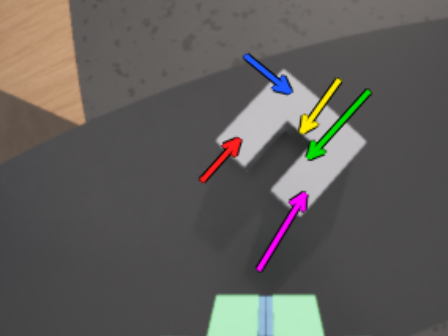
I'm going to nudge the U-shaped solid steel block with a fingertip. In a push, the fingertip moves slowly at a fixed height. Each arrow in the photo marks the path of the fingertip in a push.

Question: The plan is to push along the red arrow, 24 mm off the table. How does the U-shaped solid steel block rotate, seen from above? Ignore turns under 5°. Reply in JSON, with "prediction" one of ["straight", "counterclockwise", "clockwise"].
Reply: {"prediction": "clockwise"}
